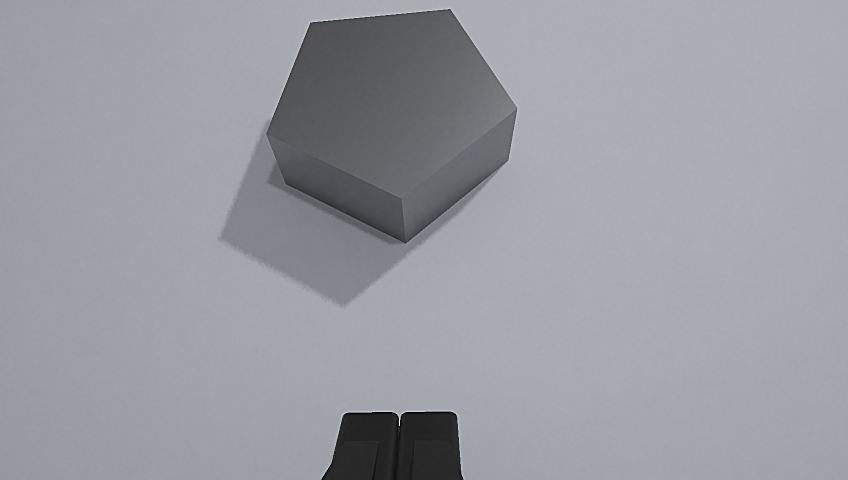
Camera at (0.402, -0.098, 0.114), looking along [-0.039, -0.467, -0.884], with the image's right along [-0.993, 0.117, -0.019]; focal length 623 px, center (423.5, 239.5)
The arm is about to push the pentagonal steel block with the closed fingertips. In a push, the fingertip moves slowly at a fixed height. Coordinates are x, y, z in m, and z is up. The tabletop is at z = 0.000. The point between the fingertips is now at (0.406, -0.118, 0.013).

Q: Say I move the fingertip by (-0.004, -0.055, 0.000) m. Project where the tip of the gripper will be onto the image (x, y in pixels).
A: (390, 145)

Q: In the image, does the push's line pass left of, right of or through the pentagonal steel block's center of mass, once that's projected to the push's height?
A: Through it

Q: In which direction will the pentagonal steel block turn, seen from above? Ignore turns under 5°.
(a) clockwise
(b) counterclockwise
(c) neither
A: c
